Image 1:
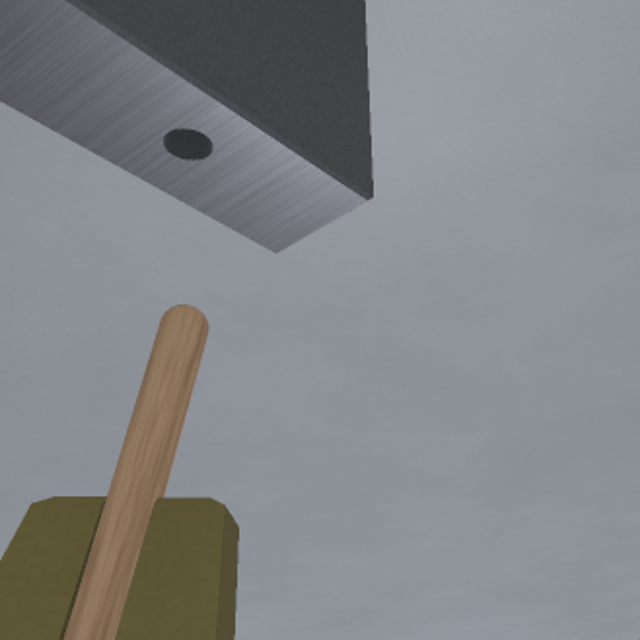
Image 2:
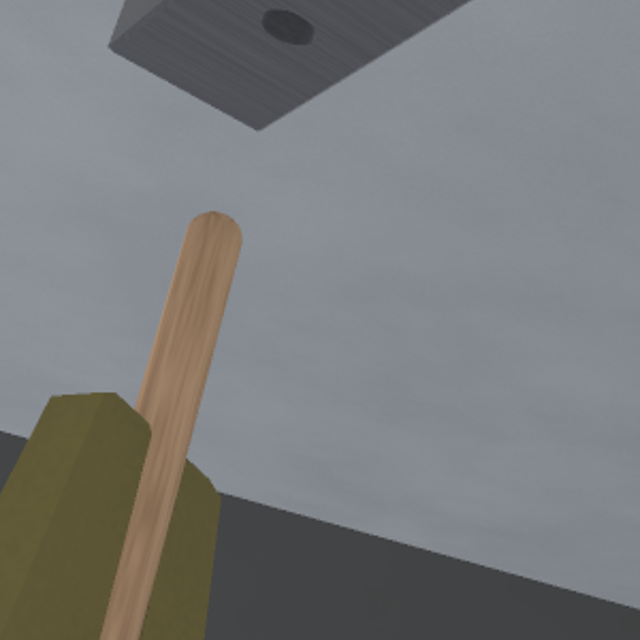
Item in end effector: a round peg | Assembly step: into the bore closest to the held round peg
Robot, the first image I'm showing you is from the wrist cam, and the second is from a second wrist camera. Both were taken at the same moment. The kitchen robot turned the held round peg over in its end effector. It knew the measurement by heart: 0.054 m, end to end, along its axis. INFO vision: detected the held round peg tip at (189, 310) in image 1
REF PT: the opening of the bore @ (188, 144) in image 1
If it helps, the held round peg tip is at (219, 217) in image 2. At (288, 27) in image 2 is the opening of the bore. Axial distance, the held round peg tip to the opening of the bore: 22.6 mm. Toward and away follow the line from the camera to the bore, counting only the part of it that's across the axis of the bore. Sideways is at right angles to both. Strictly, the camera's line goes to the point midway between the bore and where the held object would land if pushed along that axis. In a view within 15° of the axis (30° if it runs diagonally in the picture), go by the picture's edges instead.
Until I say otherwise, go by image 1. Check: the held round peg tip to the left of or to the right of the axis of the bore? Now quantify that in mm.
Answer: right, 0.9 mm
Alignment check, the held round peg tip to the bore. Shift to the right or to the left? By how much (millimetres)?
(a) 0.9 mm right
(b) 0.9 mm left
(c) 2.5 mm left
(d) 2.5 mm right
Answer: b
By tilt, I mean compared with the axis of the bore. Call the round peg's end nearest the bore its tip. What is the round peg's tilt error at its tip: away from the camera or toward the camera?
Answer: The tip is off by 4.3° away from the camera.
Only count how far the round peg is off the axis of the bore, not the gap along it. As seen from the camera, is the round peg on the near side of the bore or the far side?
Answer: far
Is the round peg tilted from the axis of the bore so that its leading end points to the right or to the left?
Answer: right
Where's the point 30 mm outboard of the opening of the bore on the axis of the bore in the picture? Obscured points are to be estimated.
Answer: (178, 361)
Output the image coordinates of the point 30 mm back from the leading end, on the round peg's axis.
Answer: (121, 547)
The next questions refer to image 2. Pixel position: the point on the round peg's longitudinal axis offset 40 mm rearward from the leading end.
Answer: (112, 606)
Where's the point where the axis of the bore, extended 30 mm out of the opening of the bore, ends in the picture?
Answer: (209, 283)
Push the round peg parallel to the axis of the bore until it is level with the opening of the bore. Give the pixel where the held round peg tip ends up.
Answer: (278, 30)
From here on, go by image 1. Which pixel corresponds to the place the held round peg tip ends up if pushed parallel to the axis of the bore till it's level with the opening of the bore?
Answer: (196, 152)
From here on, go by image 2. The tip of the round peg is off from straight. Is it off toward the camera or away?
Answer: away
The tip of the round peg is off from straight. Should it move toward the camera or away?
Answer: toward
